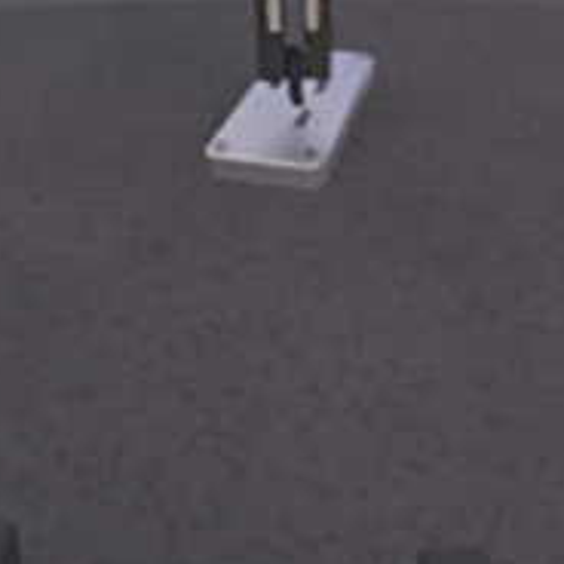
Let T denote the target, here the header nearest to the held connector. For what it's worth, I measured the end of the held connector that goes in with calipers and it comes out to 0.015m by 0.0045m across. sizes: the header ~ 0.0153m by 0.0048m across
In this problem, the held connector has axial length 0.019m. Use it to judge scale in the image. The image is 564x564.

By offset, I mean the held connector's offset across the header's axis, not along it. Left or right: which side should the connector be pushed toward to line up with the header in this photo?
right
